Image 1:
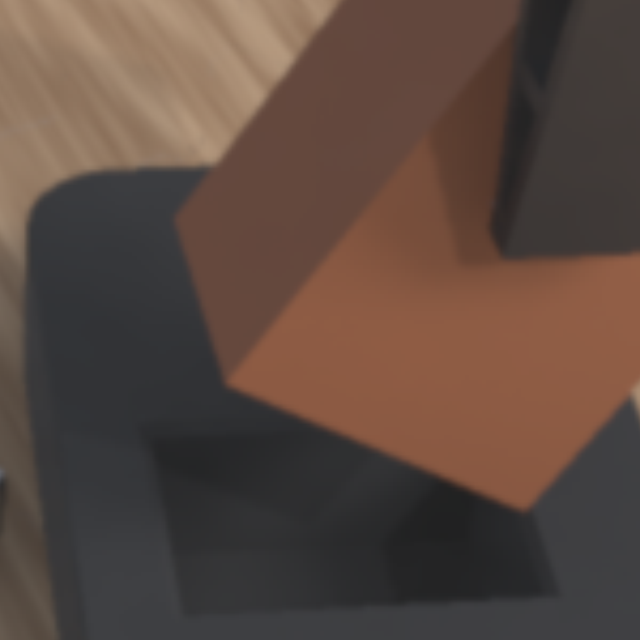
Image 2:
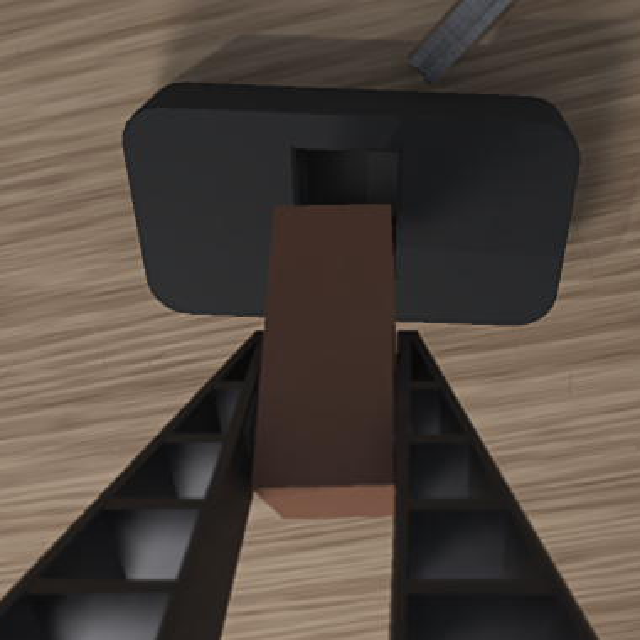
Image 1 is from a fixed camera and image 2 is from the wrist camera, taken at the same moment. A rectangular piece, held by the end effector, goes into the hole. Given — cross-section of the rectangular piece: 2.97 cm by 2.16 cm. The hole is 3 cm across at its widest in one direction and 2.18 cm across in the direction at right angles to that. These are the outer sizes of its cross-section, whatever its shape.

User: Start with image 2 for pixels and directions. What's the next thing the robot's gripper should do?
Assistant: Tilt the rectangular piece's tail end 8.1° left and 30.7° towards the camera, pivoting on its tip. Roll it 2.6° clockwise, as seen from its tail end. Shift the rectangular piece 1 mm away from the camera. Then push it straight in.
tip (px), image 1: [348, 363]
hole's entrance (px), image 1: [342, 506]
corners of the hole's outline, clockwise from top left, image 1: [150, 428], [488, 414], [546, 588], [183, 607]
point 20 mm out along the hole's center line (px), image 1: [365, 322]
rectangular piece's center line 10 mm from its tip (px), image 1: [421, 274]
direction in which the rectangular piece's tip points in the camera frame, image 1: [-0.54, 0.72, 0.44]
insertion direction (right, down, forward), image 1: [-0.03, 0.78, 0.62]
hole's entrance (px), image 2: [347, 215]
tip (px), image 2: [340, 245]
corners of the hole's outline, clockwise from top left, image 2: [295, 149], [398, 154], [394, 274], [301, 271]
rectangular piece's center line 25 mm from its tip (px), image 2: [336, 361]
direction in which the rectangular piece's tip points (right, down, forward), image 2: [-0.02, -0.88, 0.47]
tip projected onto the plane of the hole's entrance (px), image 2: [346, 211]
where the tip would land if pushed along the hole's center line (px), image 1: [330, 508]
